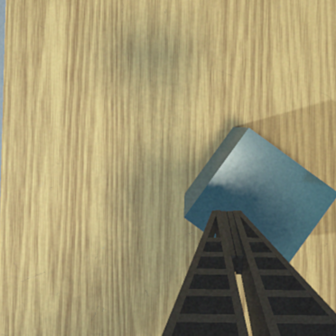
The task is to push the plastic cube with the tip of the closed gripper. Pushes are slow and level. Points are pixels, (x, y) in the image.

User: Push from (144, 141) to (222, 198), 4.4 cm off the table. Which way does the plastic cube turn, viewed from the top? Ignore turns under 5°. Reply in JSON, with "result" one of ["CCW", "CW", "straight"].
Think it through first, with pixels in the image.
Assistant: In the image, it goes mostly right.
The center of mass is at (250, 193). Projected to the push's height, it's at (255, 198).
The push's line passes below the center of mass.
Pushing right, below the center of mass, turns it counterclockwise.
Answer: {"result": "CCW"}
